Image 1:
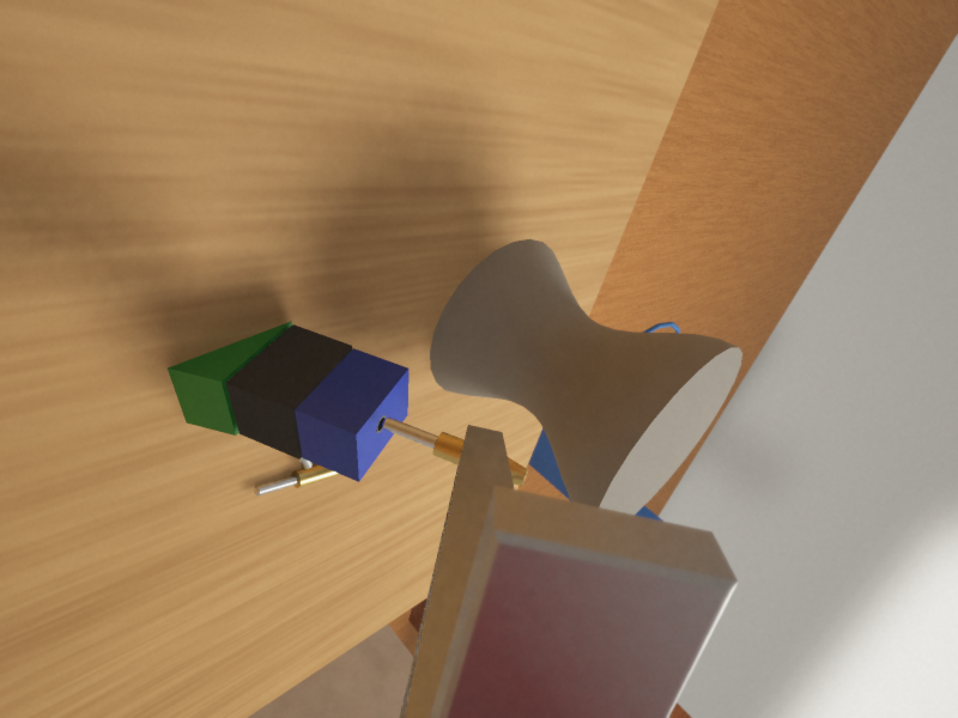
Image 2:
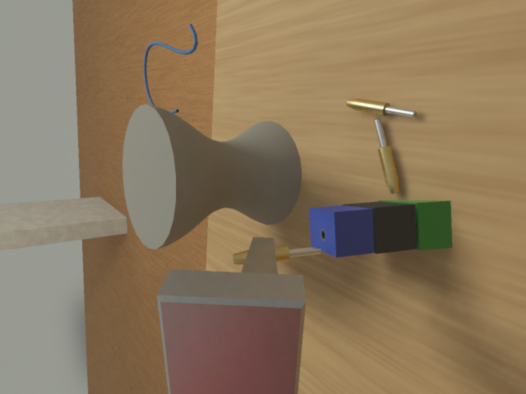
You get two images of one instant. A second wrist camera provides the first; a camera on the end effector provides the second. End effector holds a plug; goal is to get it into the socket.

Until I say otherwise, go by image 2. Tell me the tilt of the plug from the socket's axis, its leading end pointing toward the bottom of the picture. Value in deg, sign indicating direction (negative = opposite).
0
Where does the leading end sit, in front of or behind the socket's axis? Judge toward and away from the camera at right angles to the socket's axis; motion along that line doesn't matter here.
In front
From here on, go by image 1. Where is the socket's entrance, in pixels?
[381, 424]
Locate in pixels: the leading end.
[384, 422]
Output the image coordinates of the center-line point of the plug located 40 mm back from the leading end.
[507, 470]
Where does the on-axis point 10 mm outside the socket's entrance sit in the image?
[409, 435]
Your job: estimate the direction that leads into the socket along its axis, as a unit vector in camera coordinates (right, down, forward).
[-0.92, -0.32, 0.23]
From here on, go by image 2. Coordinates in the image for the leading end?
[320, 250]
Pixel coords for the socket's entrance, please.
[323, 234]
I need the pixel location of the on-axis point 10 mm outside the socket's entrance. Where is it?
[305, 236]
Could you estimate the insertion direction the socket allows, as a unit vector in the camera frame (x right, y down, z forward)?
[0.97, -0.07, 0.24]
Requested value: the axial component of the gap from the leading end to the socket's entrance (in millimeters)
4 mm
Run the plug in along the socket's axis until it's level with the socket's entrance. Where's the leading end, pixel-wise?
[327, 249]
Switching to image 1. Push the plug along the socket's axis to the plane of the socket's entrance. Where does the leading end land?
[373, 418]
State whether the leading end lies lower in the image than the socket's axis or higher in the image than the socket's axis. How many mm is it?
Higher, 1 mm
